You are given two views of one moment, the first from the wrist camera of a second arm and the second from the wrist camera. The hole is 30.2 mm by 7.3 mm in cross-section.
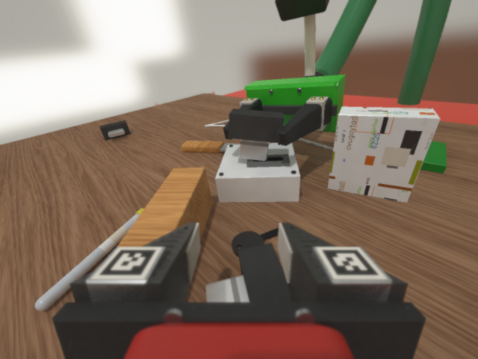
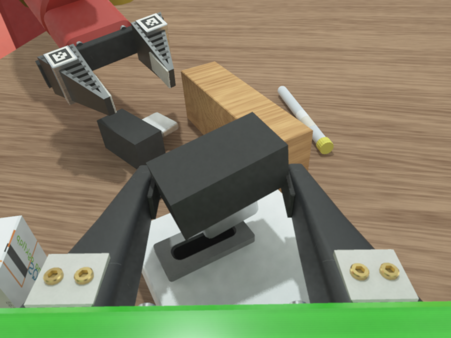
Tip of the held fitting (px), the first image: [252, 158]
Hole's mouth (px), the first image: [268, 159]
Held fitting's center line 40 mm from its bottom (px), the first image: [256, 119]
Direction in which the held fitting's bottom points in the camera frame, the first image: [-0.06, 0.87, 0.48]
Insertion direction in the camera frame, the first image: [0.10, 0.84, 0.53]
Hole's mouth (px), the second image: [204, 240]
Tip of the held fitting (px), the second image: [231, 221]
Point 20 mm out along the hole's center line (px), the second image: [200, 210]
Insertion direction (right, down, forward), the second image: [0.05, 0.77, 0.64]
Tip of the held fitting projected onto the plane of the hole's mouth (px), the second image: [231, 224]
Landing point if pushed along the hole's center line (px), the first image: [252, 160]
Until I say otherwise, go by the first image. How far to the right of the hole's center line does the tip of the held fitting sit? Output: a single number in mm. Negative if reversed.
-15.6
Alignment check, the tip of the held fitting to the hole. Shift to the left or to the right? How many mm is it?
Right, 15.6 mm
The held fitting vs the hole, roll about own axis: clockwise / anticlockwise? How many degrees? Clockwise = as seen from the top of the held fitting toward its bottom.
Clockwise, 0.6°
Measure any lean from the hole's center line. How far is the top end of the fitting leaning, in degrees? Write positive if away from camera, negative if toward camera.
+3.7°
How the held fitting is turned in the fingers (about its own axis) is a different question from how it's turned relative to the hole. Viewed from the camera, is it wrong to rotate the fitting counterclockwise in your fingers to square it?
Yes
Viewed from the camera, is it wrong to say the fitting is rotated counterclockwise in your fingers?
No
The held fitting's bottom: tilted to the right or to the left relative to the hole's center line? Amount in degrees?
Left, 8.6°
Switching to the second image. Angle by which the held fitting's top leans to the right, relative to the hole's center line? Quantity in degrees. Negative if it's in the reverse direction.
-6.1
